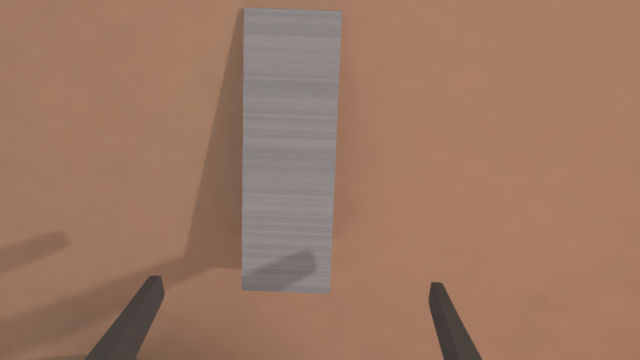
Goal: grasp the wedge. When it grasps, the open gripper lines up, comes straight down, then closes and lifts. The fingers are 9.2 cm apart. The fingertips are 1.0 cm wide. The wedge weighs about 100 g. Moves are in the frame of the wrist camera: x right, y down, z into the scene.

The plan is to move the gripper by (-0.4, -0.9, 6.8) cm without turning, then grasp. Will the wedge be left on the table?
No.

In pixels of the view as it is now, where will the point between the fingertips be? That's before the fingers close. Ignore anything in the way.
(295, 234)
